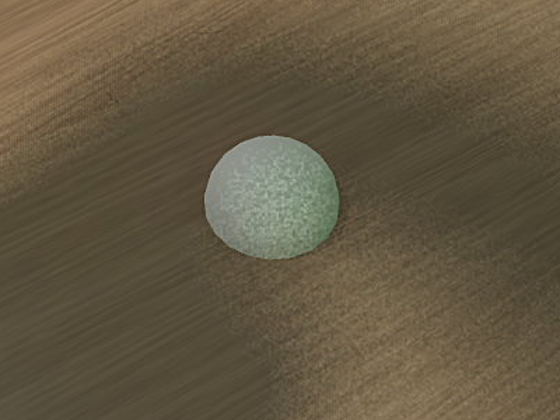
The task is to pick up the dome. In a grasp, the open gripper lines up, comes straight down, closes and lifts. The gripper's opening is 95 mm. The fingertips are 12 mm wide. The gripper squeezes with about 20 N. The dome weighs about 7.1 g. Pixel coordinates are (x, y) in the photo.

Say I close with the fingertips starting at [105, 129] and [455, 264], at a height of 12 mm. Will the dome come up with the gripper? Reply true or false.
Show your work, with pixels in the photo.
Way in: clear.
The fingers overlap it by 6 mm from their tips.
They meet a corner or a slope.
That's too steep for friction to hold.
Answer: false
